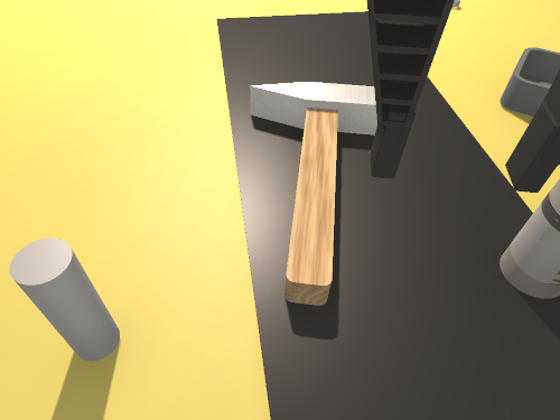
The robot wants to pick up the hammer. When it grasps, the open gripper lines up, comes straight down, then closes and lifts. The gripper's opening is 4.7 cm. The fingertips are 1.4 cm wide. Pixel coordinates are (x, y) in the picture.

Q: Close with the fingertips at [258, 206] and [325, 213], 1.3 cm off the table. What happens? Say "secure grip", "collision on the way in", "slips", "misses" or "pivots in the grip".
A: collision on the way in
